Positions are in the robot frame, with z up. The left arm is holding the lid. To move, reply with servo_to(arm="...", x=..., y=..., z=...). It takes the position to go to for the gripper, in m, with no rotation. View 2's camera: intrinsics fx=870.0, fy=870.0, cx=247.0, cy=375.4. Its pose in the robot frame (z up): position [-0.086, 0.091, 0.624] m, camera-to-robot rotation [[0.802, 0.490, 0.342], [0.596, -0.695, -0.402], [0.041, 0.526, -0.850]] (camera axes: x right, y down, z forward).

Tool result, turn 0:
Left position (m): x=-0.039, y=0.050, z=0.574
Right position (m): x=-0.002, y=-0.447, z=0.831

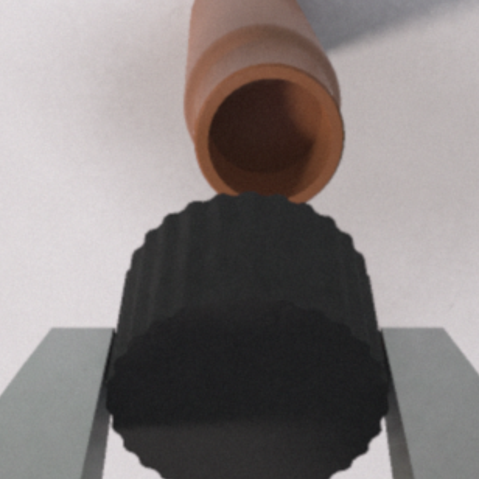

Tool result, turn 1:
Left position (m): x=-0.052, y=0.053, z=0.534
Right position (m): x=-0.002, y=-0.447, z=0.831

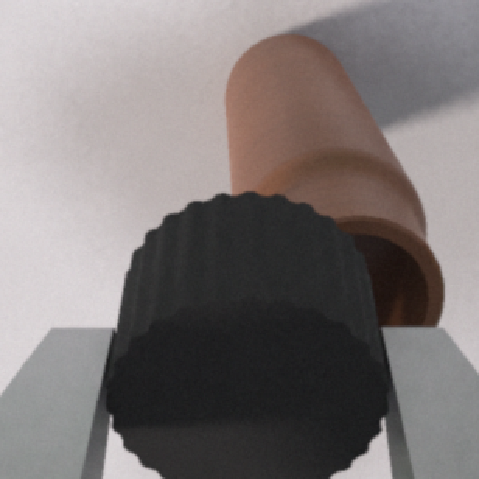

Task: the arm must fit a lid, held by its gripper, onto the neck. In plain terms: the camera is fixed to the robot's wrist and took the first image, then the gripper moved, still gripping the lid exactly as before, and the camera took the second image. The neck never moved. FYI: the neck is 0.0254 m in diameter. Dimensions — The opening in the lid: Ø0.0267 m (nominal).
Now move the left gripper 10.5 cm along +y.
servo_to(arm="left", x=-0.052, y=0.158, z=0.534)
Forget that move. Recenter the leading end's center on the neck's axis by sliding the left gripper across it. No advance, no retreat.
servo_to(arm="left", x=-0.038, y=0.058, z=0.534)
